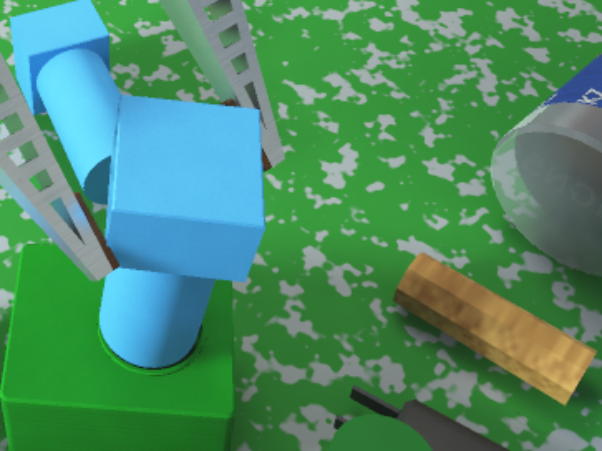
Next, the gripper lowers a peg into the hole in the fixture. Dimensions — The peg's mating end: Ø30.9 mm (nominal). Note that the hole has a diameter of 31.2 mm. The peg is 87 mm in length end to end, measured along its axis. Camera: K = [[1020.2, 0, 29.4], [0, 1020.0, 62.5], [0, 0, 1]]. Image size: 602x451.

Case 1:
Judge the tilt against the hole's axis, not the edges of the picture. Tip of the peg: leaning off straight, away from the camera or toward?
Away
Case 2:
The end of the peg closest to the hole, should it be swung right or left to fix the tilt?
It should be swung right.
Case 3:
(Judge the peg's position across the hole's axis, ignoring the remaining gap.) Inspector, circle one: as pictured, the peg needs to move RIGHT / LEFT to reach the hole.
Right
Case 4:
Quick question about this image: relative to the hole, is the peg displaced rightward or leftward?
It's displaced leftward.
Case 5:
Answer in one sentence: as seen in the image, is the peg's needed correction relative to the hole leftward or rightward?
Its needed correction is rightward.
